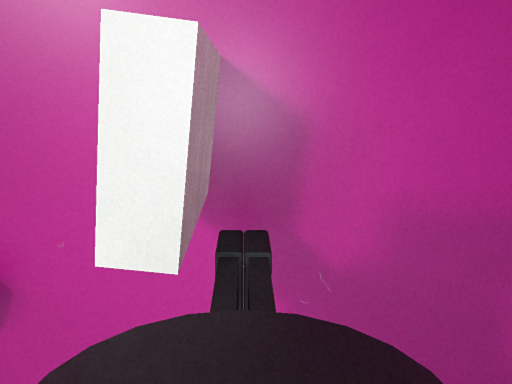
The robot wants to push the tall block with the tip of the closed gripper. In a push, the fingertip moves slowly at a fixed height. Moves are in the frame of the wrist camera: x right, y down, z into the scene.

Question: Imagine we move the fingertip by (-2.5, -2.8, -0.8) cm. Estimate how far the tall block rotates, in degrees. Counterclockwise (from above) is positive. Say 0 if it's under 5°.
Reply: -36

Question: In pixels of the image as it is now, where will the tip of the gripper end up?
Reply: (174, 189)
